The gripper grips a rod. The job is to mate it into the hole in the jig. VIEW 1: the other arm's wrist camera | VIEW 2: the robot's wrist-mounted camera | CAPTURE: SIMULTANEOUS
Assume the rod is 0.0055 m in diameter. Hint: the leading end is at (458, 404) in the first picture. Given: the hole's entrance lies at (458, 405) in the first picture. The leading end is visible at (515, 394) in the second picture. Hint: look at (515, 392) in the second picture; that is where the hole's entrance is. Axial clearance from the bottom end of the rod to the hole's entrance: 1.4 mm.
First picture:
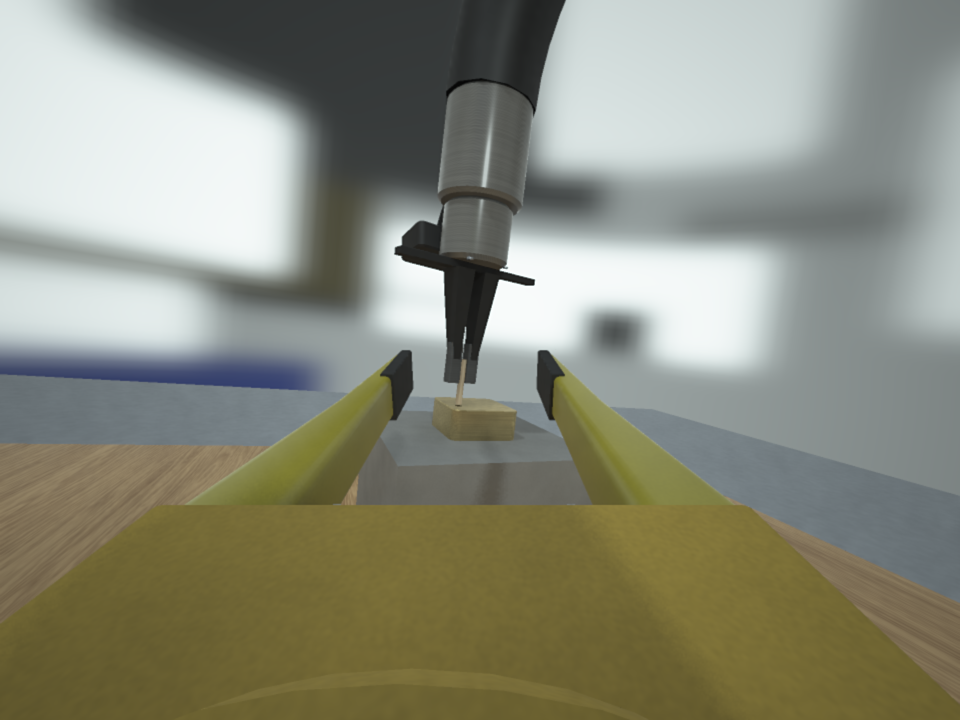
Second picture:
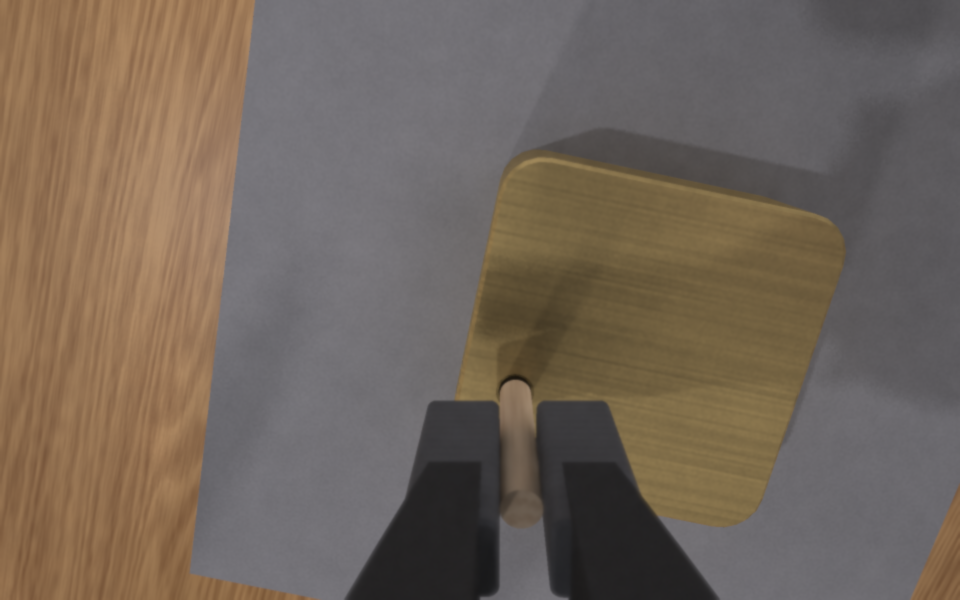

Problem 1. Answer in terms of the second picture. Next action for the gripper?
It's lined up and straight, so guide it straight in.
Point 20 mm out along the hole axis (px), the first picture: (460, 381)
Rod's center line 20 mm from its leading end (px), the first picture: (461, 380)
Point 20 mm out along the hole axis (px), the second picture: (516, 442)
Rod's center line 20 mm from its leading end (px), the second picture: (518, 446)
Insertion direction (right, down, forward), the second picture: [0.03, -0.26, 0.97]
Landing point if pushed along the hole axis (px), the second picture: (515, 391)
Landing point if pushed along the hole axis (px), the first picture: (458, 405)
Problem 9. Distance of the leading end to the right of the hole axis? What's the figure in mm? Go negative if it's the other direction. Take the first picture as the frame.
0
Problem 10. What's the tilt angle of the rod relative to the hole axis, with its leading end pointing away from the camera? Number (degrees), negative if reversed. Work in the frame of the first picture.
0
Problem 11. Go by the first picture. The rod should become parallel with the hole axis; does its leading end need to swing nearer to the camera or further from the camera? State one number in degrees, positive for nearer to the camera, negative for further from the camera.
0
